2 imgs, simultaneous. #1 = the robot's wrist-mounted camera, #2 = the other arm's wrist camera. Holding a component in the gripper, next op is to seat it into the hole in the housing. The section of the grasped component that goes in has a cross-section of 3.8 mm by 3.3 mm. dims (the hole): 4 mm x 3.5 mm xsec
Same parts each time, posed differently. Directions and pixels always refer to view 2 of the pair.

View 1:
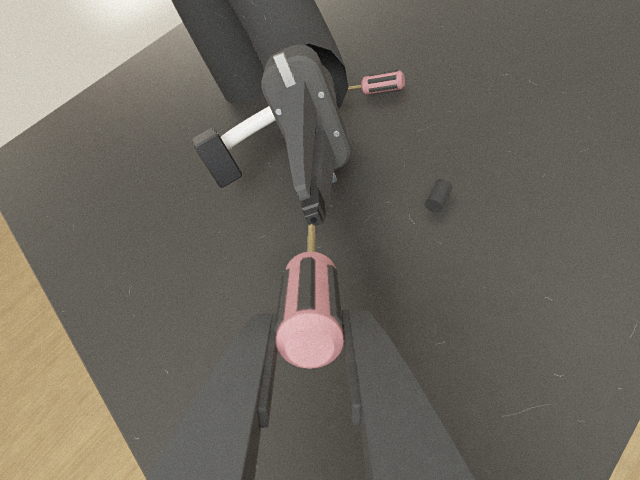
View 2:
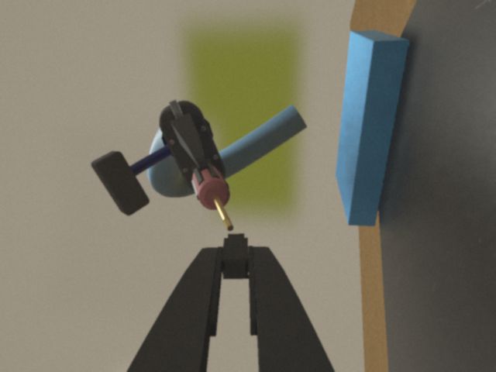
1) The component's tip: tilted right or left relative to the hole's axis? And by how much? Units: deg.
13 degrees right

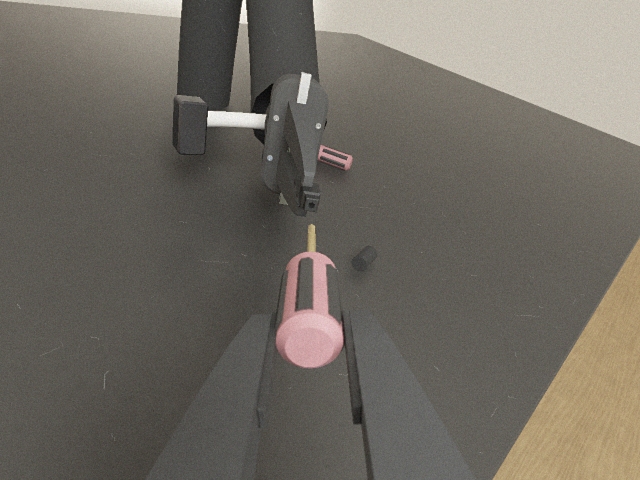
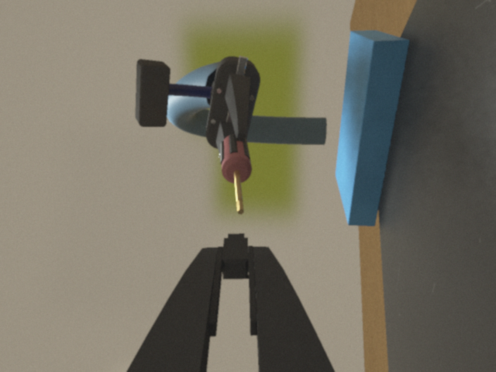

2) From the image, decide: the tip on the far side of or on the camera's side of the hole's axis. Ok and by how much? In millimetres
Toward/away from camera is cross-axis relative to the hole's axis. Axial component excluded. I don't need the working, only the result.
2 mm to the camera's side

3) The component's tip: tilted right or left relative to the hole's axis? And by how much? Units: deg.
3 degrees right

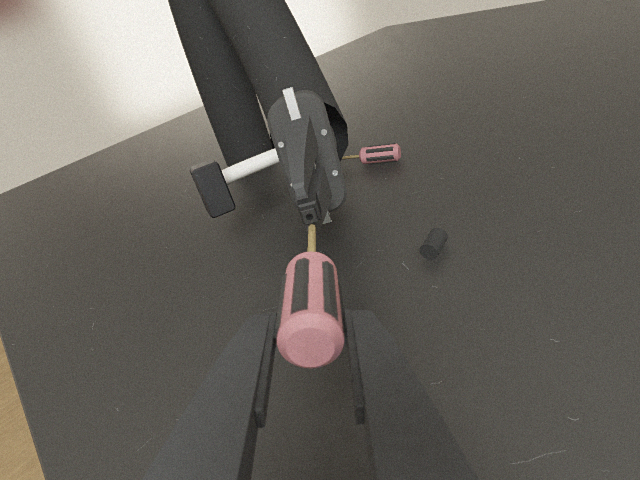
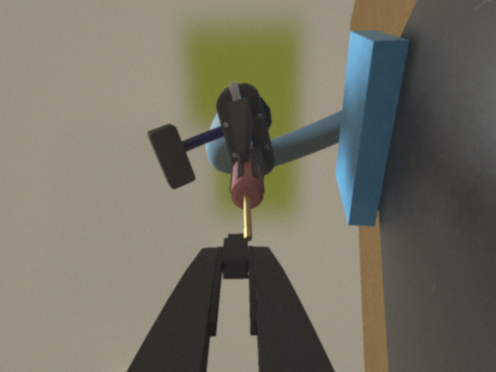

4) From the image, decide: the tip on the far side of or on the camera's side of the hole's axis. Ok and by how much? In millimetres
0 mm

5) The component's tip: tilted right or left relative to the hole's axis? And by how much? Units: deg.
0 degrees

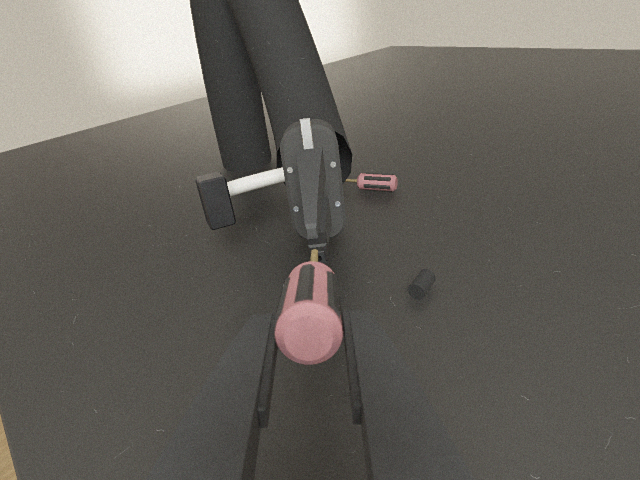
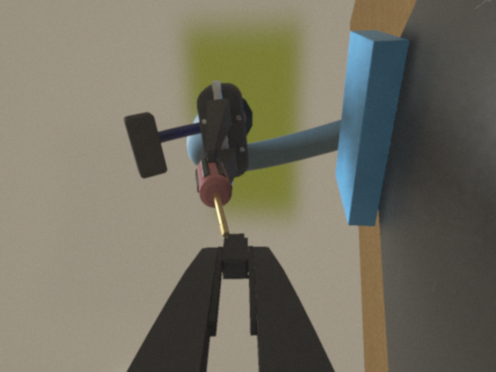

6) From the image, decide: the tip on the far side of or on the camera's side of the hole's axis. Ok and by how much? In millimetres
1 mm to the camera's side

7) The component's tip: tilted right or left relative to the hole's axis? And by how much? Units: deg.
10 degrees right
